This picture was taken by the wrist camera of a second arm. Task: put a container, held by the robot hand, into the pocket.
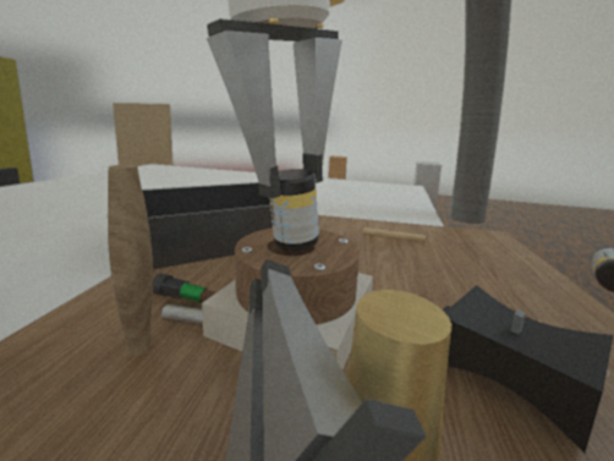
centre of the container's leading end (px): (296, 242)
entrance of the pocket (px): (291, 246)
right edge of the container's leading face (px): (316, 241)
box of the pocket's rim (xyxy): [267, 237, 315, 256]
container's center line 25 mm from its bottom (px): (294, 209)
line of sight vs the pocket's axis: 68°
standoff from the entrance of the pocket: 0.45 cm
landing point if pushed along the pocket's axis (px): (296, 248)
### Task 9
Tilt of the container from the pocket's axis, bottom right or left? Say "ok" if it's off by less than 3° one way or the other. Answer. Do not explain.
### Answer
right
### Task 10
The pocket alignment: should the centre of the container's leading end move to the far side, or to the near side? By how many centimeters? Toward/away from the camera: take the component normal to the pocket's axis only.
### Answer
Can't tell exactly from this view: probably between 0.20 cm to the near side and 0.80 cm to the far side. I'd look again from closer, or from another side.
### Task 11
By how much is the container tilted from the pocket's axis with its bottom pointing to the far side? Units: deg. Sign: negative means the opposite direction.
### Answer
6
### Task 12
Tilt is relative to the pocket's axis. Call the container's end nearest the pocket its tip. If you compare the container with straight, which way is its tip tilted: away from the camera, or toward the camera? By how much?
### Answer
Away from the camera, 6 degrees
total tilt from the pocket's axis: 8°
